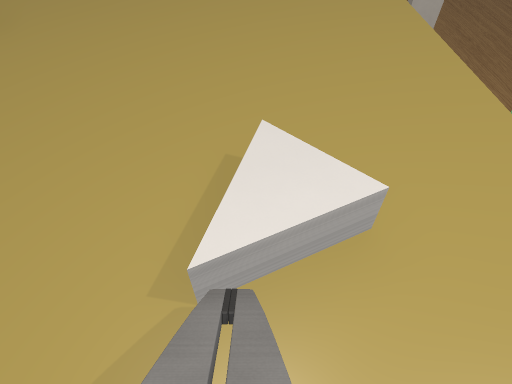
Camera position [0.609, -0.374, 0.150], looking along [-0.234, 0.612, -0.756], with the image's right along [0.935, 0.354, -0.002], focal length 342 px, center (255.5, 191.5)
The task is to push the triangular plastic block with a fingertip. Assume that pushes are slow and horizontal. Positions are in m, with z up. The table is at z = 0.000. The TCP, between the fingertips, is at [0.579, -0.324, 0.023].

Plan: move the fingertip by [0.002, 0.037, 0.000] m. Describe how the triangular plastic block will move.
It slides, and turns clockwise by about 20° (seen from above).

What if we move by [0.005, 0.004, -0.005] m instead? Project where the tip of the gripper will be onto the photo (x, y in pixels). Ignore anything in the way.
[248, 294]
